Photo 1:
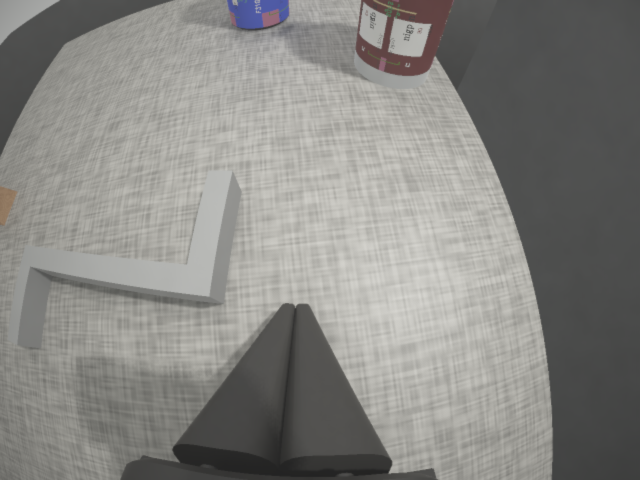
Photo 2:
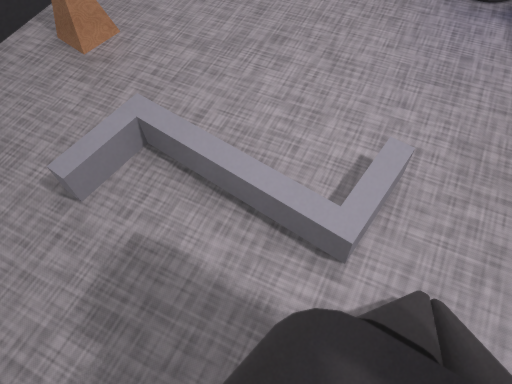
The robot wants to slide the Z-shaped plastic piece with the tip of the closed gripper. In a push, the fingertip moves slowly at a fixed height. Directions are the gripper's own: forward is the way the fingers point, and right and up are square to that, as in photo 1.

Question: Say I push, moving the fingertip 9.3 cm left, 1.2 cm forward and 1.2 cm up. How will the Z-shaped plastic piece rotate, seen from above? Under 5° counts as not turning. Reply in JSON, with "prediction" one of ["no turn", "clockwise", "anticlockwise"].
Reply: {"prediction": "no turn"}
